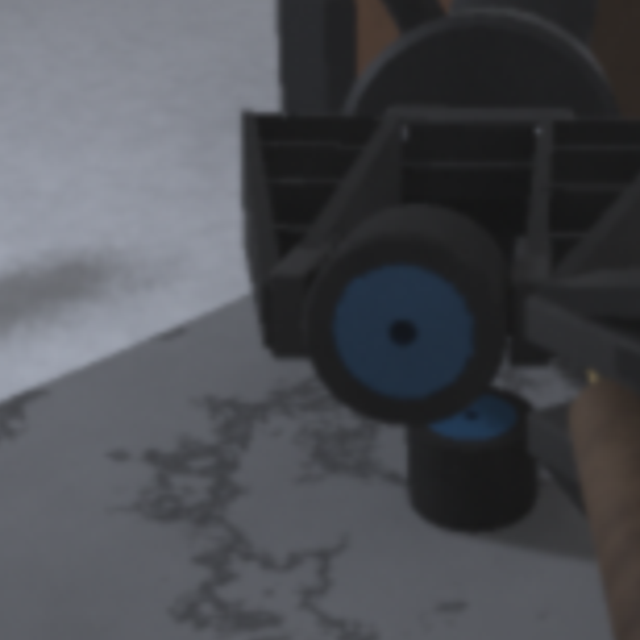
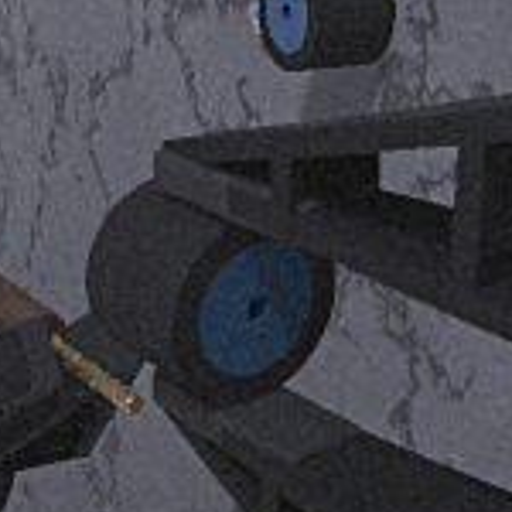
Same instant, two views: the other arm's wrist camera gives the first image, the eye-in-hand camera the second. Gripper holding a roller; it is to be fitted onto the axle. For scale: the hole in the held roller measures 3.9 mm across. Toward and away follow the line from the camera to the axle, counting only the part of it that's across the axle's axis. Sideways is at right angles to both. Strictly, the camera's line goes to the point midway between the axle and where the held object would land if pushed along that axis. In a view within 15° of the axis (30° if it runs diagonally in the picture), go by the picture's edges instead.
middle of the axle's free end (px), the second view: [135, 405]
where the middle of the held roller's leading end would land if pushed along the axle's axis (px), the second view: [153, 255]
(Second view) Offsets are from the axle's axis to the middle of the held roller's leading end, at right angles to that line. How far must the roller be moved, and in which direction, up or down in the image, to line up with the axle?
21.1 mm down
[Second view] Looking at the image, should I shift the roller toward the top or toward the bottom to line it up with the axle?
Shift it toward the bottom of the image.
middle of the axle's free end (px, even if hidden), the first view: [586, 311]
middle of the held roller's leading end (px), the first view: [402, 332]
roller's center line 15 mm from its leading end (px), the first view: [415, 305]
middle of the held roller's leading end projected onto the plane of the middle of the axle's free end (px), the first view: [401, 342]
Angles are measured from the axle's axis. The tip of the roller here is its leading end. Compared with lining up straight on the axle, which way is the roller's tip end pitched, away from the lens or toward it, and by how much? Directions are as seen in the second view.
Toward the lens, 6°
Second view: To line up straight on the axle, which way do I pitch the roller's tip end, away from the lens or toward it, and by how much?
Away from the lens, 6°
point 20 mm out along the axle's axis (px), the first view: [573, 266]
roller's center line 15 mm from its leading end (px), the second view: [227, 293]
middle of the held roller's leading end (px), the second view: [164, 261]
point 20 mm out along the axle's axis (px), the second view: [205, 454]
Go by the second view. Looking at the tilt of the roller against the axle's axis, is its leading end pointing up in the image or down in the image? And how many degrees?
1° up
